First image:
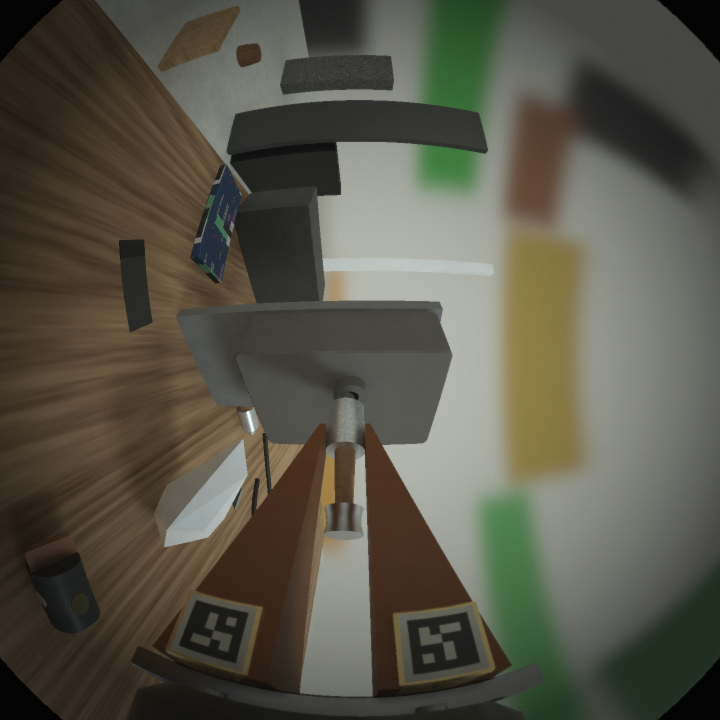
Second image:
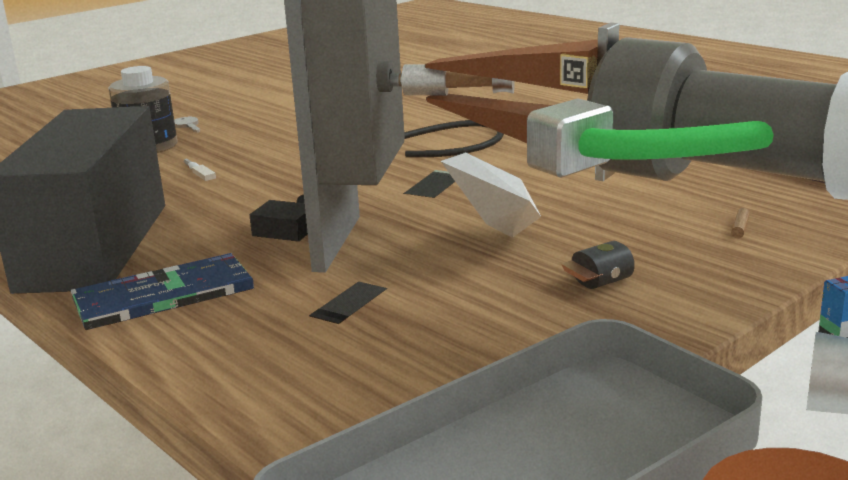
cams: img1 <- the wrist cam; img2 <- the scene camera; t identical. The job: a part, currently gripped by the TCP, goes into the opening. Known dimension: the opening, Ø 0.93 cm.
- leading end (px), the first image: (346, 396)
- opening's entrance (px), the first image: (350, 397)
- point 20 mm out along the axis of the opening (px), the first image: (350, 426)
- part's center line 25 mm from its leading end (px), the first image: (345, 433)
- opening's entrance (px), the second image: (390, 76)
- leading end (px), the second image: (390, 80)
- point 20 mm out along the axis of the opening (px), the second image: (421, 76)
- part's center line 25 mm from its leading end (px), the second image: (430, 79)
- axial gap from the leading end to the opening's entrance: 0.2 mm
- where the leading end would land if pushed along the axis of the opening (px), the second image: (390, 80)
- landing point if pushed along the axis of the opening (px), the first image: (346, 396)
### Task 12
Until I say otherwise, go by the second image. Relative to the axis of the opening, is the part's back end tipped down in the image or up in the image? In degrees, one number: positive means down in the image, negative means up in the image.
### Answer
0
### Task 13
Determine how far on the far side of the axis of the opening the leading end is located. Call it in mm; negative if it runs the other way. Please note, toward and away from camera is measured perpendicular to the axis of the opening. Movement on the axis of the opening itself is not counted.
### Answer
0.0
